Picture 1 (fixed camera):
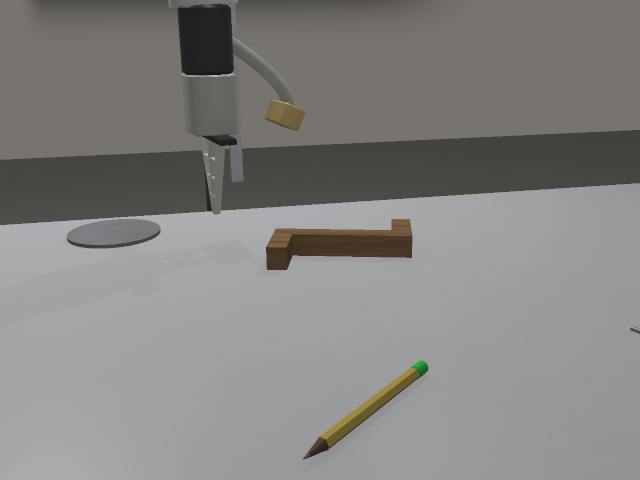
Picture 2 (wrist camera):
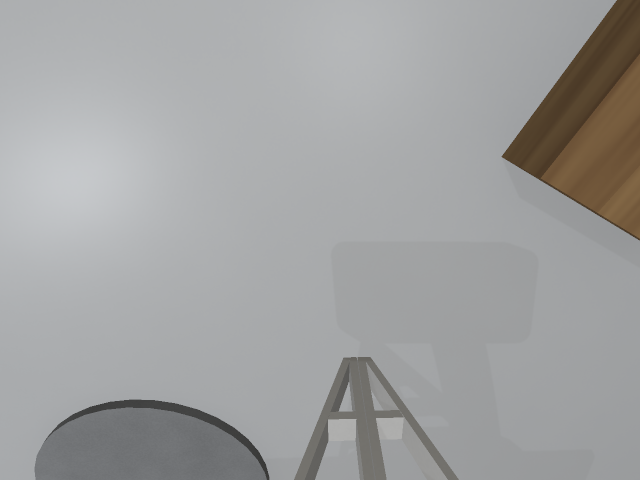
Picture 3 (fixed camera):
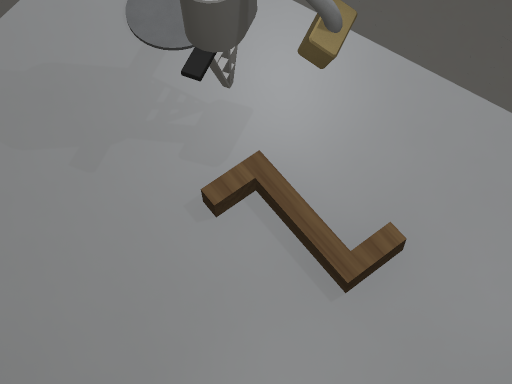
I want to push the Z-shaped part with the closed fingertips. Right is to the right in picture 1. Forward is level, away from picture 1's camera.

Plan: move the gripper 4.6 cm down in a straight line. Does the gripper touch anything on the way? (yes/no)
yes
